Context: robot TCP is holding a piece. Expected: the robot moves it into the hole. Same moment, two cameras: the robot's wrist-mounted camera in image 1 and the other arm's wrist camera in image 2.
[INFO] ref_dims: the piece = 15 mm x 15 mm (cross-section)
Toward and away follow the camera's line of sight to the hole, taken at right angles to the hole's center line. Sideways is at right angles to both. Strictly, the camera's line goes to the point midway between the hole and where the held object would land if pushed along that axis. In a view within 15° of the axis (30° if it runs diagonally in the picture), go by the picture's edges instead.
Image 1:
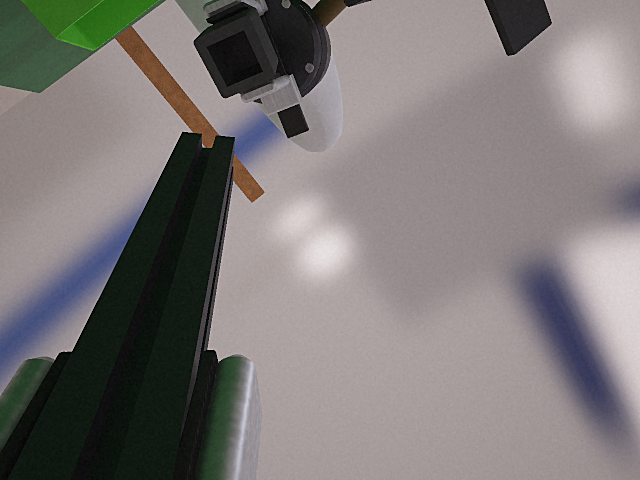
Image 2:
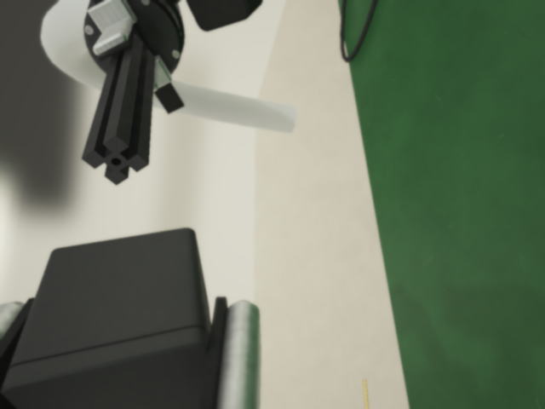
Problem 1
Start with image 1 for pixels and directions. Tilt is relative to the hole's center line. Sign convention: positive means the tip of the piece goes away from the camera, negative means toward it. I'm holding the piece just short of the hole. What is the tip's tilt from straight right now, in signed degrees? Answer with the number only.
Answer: 5
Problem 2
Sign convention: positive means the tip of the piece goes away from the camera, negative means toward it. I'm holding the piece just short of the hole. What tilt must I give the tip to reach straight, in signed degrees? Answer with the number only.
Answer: -5
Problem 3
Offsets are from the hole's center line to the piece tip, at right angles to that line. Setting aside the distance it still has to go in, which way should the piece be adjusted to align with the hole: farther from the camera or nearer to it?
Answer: Nearer
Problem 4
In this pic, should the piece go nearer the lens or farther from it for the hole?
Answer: Nearer
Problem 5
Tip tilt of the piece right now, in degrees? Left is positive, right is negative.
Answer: +2°
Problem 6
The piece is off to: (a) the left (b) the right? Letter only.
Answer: b
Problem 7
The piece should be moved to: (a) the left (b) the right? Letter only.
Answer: a
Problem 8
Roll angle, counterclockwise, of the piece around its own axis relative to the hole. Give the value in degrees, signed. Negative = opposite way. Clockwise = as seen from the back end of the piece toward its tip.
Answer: -30
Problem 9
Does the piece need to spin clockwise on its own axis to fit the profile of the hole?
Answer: no
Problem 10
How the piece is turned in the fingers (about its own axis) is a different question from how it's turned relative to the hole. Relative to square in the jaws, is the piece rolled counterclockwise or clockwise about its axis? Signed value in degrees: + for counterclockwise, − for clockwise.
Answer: -8
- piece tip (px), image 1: (208, 158)
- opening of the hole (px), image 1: (235, 59)
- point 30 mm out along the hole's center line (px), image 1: (222, 81)
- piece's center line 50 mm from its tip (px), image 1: (180, 255)
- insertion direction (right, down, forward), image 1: [-0.02, -0.60, 0.80]
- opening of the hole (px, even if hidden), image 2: (140, 282)
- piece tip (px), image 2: (116, 161)
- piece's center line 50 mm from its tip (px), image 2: (127, 95)
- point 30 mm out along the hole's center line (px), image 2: (146, 196)
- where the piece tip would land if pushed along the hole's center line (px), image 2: (83, 312)
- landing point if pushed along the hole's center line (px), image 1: (237, 93)
